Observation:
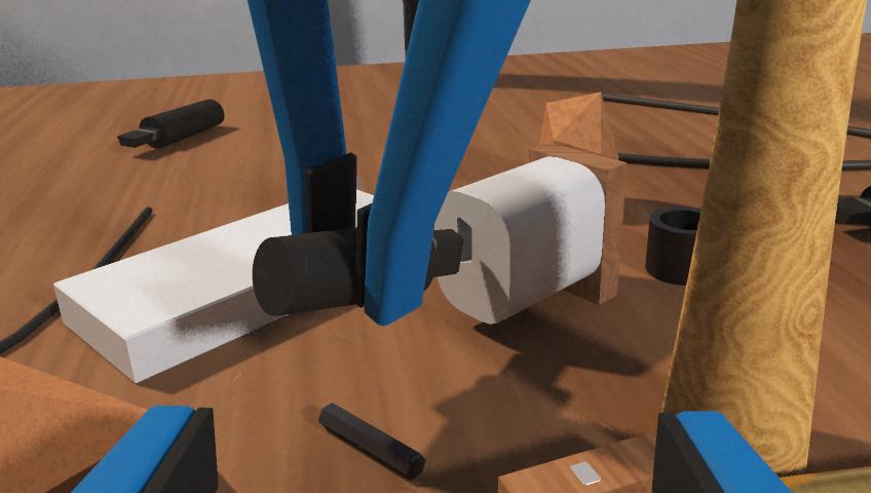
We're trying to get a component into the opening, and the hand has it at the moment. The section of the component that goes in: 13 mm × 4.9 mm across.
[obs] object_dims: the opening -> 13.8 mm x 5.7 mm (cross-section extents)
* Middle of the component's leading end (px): x=454, y=253
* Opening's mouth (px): x=464, y=242
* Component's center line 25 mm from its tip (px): x=390, y=261
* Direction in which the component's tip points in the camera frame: [0.66, -0.07, 0.75]
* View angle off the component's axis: 40.0 degrees
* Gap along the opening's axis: 5 mm
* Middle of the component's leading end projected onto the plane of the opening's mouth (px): x=467, y=248
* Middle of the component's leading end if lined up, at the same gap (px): x=451, y=247
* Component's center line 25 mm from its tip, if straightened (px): x=383, y=283
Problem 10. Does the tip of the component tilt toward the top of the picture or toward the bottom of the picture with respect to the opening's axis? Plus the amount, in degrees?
Down, 10.1 degrees
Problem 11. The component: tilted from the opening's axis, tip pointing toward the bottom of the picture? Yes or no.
Yes
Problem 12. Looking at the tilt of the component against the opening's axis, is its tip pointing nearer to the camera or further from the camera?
Further
